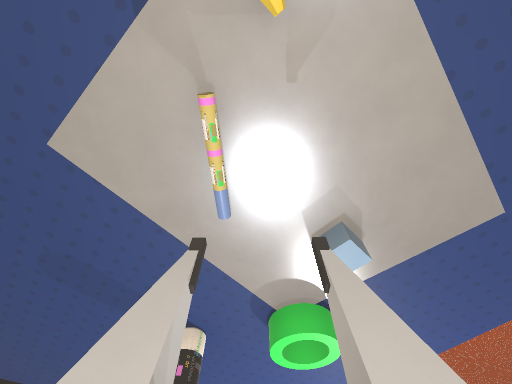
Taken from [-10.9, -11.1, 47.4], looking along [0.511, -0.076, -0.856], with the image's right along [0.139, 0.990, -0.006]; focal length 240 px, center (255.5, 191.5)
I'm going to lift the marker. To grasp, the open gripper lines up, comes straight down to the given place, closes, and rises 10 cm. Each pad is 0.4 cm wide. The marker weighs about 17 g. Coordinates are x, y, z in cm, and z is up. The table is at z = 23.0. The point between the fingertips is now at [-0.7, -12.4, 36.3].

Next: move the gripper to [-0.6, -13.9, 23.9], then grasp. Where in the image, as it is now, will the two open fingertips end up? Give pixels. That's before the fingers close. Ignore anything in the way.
[215, 163] and [275, 163]

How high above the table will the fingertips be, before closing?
0.9 cm

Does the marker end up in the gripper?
No
